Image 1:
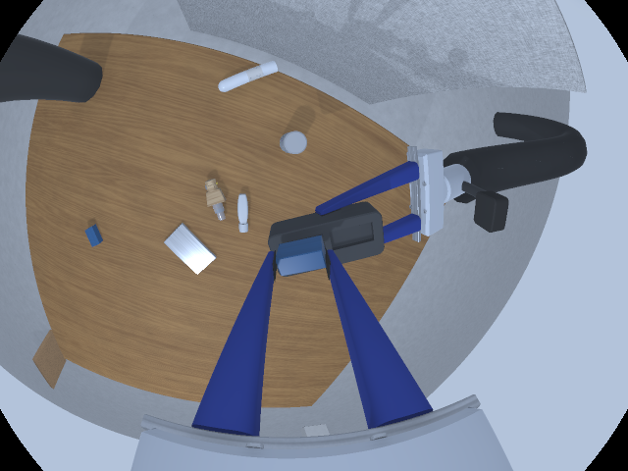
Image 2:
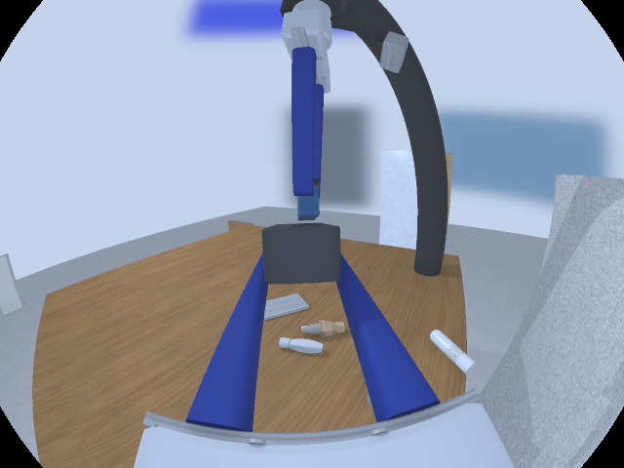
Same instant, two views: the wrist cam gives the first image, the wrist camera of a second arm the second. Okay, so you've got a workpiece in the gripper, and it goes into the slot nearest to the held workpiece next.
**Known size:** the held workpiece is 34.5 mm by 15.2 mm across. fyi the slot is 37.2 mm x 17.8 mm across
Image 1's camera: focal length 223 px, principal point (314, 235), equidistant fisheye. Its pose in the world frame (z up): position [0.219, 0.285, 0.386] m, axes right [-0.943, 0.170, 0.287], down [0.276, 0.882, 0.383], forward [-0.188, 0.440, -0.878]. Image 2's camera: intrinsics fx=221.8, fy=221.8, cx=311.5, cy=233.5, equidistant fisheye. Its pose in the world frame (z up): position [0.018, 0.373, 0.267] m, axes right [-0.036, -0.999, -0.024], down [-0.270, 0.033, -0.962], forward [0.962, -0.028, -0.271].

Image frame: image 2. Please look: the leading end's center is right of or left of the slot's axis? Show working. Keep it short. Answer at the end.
Leading end at (307, 218), slot at (303, 224)
Gap along the axis ≈ 4.5 mm
Pushed straight in, it lands at (307, 223)
Its miss has a component of 3.9 px right
Scale that way ≈ 1.22 px/mm
Offset = 3.9 / 1.22 = 3.2 mm
So: Right
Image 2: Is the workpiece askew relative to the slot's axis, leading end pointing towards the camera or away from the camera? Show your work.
If it were straight, the workpiece would be seen about 90° from end-on
It's seen about 96° from end-on
Its back end leans 96 - 90 = 6° away from the camera, so its leading end points towards the camera
So: Towards
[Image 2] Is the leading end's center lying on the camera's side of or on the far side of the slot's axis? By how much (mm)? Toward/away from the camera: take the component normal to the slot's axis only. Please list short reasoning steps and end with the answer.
Image 2: leading end at (307, 218), slot at (303, 224)
Image 1: leading end at (302, 247), slot at (302, 248)
Let g be the gap along the axis, d the offset away from image 2's camera, and s the offset to the right in image 2
s ≈ 3.2 mm
In image 2 it looks 4.5 mm out along the axis: 1.0 g + 0.03 d = 4.5
In image 1 it looks -0.1 mm across the axis (right is positive): -0.99 d - 0.11 s = -0.1
Solving: g = 4.5 mm, d = -0.3 mm
So: 0.3 mm to the camera's side
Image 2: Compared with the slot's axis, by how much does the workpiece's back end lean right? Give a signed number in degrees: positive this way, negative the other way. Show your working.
Leading end at (307, 218)
10 mm back along its center line: (307, 206)
If it were straight, that would be at (307, 206)
The difference has a component of 0.0 px right
At about 1.22 px/mm, that's 0.0 / 1.22 = 0.0 mm
Its back end leans asin(0.0 / 10) = 0° that way
So: 0
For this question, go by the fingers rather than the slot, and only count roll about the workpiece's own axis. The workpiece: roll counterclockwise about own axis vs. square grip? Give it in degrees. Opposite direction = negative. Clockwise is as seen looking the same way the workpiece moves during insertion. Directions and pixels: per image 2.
15
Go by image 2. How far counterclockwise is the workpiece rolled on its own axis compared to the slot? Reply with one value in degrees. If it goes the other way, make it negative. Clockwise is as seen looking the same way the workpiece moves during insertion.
2
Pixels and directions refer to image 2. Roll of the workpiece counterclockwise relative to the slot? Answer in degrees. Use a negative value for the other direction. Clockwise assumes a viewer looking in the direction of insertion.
2
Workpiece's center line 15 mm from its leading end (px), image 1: (301, 257)
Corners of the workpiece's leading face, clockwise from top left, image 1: (280, 244), (320, 235), (324, 250), (285, 258)
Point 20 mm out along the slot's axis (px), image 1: (304, 261)
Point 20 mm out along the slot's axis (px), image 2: (303, 199)
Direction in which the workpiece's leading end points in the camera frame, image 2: [0.03, 1.00, -0.04]
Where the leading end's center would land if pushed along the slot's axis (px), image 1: (302, 244)
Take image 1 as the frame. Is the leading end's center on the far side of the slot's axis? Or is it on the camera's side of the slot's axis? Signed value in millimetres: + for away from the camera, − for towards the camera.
-3.2
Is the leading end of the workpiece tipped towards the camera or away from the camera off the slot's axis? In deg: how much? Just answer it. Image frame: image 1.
1° towards
